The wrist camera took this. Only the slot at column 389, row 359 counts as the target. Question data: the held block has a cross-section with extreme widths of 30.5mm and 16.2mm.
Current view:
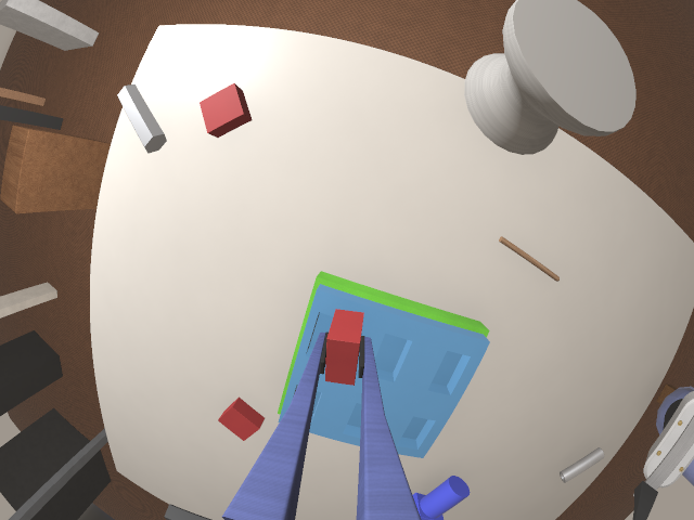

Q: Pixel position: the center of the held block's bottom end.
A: (347, 332)
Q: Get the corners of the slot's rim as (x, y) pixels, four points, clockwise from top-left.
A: (385, 333), (412, 341), (394, 382), (368, 375)
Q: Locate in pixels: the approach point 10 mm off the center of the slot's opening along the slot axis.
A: (391, 366)
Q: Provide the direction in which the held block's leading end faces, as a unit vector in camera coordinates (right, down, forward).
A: [0.10, -0.36, 0.93]
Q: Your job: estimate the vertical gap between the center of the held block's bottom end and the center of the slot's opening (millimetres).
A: 8.7 mm
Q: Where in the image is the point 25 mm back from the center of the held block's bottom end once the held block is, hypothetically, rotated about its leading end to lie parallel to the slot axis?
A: (344, 351)
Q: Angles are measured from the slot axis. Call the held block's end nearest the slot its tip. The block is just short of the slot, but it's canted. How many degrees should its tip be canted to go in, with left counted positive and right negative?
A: +4°
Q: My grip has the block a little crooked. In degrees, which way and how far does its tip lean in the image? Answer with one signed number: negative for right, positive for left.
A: -4°
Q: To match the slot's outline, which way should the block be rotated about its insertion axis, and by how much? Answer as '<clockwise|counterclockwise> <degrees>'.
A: clockwise 12
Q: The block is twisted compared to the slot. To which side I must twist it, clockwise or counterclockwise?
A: Clockwise
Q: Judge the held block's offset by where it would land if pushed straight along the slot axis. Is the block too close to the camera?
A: Yes.
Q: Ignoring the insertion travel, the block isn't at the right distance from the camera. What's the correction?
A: Move it farther from the camera.
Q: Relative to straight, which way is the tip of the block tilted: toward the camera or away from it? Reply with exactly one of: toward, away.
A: toward
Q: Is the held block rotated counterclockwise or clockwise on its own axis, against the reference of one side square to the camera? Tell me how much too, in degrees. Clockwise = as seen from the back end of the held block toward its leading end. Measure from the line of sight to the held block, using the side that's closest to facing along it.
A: Counterclockwise, 5 deg
